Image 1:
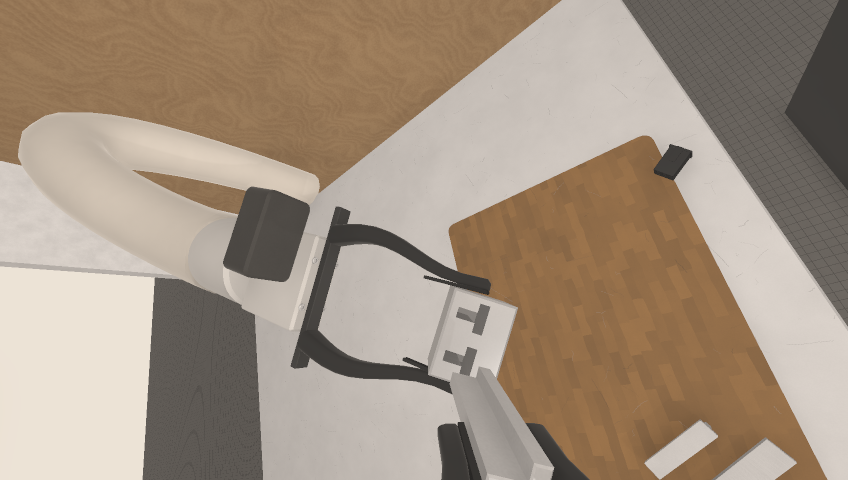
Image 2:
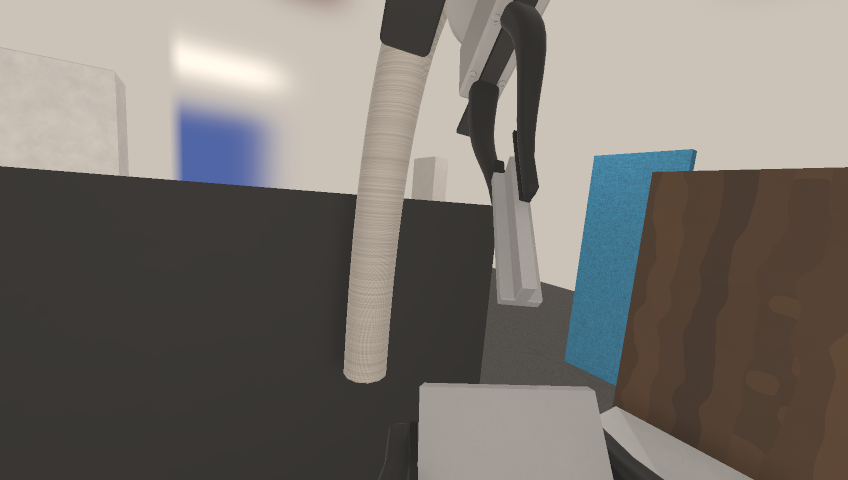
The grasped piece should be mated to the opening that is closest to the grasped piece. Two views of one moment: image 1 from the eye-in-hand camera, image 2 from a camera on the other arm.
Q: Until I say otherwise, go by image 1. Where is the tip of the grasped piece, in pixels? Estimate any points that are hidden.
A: (468, 381)
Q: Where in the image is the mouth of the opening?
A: (458, 359)
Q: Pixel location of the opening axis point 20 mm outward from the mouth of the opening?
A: (462, 371)
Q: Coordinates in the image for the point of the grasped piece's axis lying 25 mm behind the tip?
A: (480, 410)
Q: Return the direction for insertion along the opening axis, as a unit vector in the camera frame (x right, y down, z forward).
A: [0.02, 0.06, 1.00]
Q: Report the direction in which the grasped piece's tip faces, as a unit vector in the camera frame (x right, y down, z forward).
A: [-0.03, -0.01, 1.00]
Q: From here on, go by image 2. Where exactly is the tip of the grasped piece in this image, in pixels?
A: (523, 297)
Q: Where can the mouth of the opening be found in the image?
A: (535, 390)
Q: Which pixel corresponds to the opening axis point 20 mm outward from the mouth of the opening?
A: (526, 325)
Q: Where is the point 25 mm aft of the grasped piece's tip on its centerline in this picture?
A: (518, 238)
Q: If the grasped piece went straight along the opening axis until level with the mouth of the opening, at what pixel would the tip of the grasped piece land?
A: (535, 391)
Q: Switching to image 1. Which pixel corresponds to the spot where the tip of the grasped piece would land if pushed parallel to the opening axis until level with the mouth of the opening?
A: (460, 361)
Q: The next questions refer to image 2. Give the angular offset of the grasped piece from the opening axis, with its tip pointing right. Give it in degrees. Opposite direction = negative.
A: -2
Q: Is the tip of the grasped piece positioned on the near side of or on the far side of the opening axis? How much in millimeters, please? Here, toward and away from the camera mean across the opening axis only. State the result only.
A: 2 mm to the far side
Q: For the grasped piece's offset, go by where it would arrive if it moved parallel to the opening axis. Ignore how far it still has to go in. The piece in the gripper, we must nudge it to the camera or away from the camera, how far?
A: To the camera, 2 mm.
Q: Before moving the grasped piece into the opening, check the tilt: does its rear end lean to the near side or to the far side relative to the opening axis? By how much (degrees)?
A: 5 deg to the far side
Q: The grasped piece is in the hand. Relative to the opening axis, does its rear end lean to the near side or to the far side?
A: far side
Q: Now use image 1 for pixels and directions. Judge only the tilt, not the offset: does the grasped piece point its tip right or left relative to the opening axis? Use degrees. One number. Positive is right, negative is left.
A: -1
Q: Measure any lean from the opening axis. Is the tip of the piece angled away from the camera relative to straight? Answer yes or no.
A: no
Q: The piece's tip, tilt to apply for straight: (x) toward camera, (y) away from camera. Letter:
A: y
